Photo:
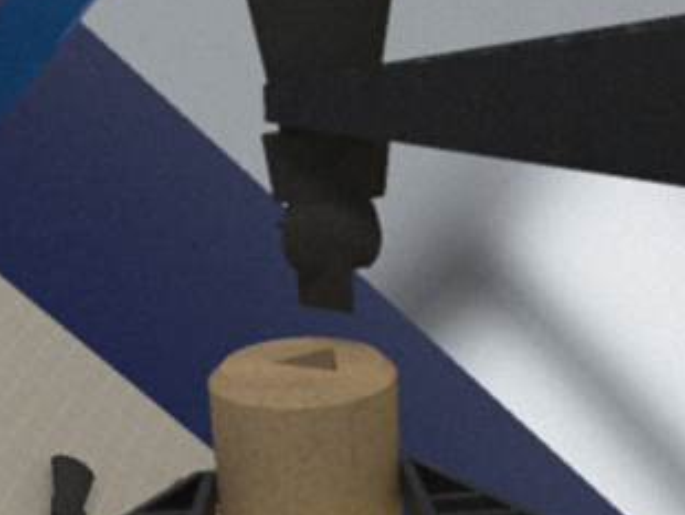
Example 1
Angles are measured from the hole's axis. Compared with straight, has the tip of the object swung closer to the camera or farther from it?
farther
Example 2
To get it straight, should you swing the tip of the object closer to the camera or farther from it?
closer
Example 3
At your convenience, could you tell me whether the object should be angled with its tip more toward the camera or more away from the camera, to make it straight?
Toward
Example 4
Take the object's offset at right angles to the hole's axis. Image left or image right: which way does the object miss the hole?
Image right
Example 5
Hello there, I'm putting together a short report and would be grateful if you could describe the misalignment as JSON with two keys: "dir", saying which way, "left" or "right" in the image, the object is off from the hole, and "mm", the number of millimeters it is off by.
{"dir": "right", "mm": 3.9}
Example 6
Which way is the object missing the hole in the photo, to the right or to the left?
It's missing it to the right.
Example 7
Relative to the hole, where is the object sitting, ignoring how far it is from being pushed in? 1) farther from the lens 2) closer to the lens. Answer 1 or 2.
1
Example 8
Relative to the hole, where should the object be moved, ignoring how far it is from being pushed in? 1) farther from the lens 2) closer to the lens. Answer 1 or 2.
2
